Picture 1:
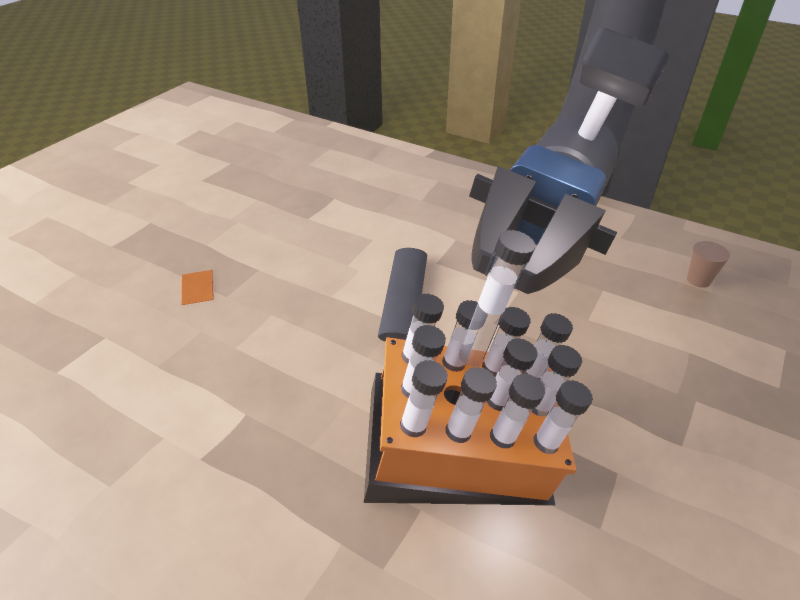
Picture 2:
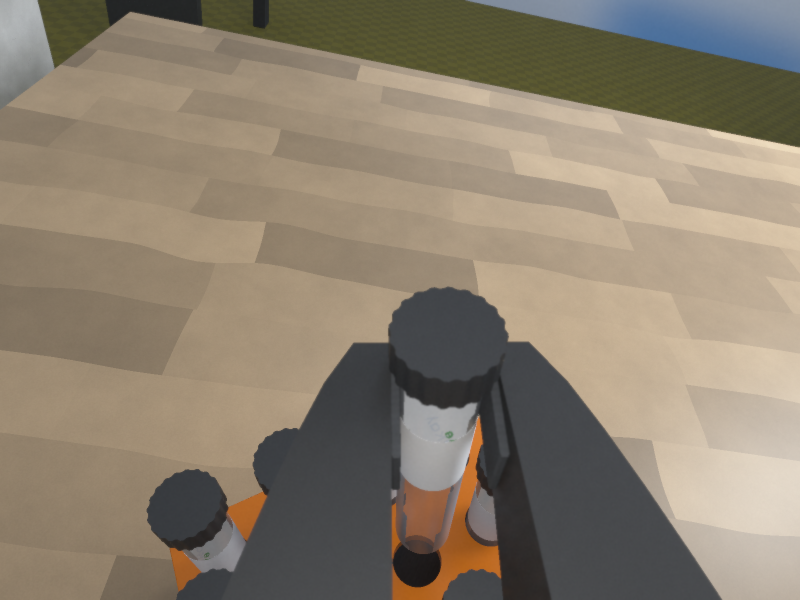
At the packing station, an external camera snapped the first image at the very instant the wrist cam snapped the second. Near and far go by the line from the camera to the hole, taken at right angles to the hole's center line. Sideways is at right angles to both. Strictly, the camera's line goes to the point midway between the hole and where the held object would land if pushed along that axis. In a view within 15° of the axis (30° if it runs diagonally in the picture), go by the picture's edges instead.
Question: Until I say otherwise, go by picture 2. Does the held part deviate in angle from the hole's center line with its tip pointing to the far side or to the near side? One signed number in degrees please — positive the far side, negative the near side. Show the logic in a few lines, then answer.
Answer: If it were straight, the held part would be seen about 19° from end-on
It's seen about 19° from end-on
Its back end leans 19 - 19 = 0°
Answer: 0

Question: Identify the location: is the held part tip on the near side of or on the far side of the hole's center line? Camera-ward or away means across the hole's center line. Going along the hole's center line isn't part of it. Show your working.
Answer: Picture 2: tip at (422, 526), hole at (417, 560)
Picture 1: tip at (470, 357), hole at (455, 395)
Let g be the gap along the axis, d the offset away from picture 2's camera, and s the offset to the right in picture 2
s ≈ 0.4 mm
In picture 2 it looks 10.5 mm out along the axis: 0.27 g + 0.96 d = 10.5
In picture 1 it looks 28.8 mm out along the axis: 0.66 g - 0.72 d + 0.21 s = 28.8
Solving: g = 42.4 mm, d = -1.0 mm
Answer: Near side
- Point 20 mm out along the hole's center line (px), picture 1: (462, 378)
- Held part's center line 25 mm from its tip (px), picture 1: (480, 334)
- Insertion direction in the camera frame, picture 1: [-0.19, 0.73, 0.66]
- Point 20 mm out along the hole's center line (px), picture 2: (419, 544)
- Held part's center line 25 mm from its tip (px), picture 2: (426, 497)
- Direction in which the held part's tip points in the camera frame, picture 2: [-0.01, 0.66, 0.75]
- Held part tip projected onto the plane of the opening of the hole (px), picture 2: (417, 563)
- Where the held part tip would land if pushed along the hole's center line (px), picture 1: (456, 394)
